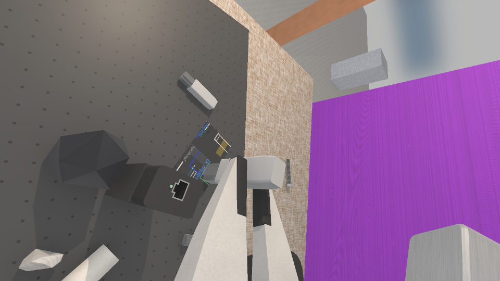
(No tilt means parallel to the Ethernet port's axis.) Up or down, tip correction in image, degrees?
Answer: Up 2°
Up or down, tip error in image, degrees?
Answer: Down 2°
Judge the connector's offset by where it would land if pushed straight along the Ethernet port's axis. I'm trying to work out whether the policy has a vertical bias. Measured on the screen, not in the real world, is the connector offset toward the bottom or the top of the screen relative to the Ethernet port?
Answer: Top
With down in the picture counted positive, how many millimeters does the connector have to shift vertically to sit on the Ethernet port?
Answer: 12.9 mm
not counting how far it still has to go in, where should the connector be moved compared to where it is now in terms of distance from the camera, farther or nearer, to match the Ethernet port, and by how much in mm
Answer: nearer, 4.0 mm
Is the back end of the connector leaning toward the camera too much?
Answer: No
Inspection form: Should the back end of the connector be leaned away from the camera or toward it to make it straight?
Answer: The back end should be leaned 2° toward the camera.
